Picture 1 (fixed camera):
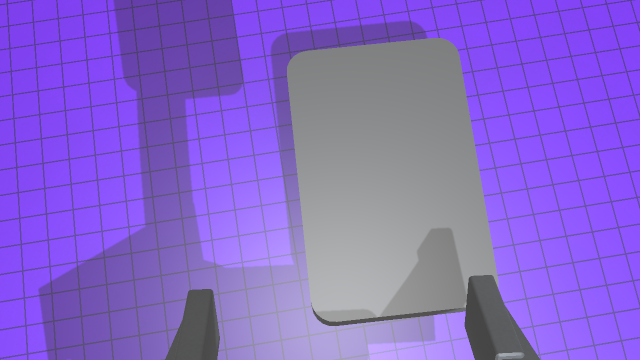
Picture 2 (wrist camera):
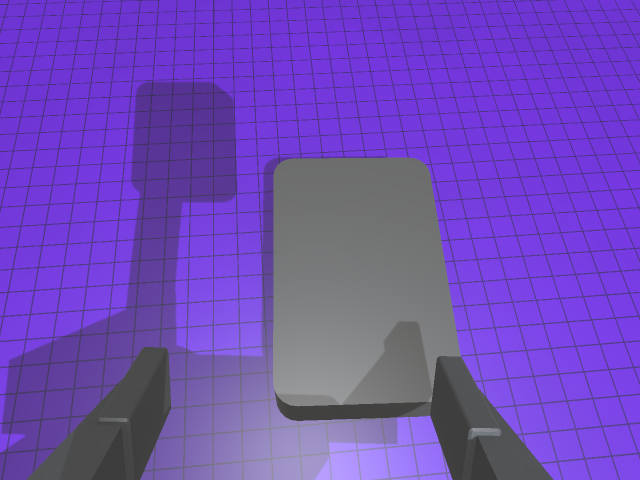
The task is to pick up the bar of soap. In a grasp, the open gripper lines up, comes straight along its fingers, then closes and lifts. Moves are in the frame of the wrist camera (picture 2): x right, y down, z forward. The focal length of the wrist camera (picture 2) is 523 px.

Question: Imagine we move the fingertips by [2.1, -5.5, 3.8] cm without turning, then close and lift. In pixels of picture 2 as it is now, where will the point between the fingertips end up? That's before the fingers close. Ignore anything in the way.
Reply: [369, 185]

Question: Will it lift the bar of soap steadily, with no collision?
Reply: No.

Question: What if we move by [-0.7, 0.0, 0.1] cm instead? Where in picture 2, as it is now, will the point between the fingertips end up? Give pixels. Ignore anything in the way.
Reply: [275, 381]

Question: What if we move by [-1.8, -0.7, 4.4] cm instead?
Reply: [255, 326]
